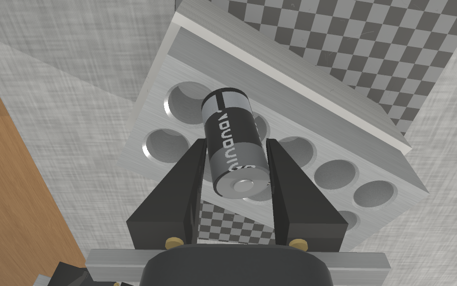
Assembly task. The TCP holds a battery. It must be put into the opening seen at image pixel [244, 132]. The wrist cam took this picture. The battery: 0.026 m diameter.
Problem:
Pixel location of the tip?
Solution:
[225, 105]
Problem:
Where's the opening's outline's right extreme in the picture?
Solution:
[267, 132]
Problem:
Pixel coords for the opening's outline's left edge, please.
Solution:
[222, 132]
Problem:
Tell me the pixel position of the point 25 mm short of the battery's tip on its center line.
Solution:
[233, 140]
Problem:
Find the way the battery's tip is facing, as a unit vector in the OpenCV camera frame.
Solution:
[-0.16, -0.75, 0.64]
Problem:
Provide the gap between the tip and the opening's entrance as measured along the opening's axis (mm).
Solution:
12
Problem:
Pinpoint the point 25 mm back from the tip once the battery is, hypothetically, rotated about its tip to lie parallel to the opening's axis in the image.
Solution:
[223, 132]
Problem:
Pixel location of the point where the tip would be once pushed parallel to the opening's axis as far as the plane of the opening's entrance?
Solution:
[225, 95]
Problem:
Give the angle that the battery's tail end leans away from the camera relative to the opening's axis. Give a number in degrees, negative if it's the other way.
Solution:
13
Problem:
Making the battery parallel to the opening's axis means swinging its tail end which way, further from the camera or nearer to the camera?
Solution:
nearer
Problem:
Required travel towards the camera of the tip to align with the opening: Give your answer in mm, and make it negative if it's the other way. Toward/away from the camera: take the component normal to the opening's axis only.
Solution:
-26
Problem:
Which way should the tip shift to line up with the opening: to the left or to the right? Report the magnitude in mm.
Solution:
11 mm right
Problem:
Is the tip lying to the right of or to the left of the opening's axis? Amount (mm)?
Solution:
11 mm left
